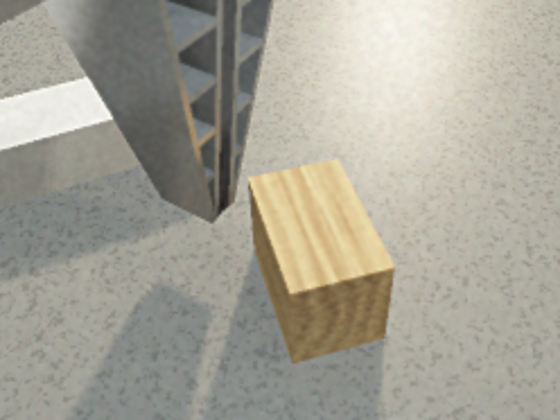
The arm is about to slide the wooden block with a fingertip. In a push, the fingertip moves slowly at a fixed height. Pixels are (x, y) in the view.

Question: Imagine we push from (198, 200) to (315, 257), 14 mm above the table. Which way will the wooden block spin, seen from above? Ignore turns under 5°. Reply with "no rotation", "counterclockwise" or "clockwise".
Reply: clockwise
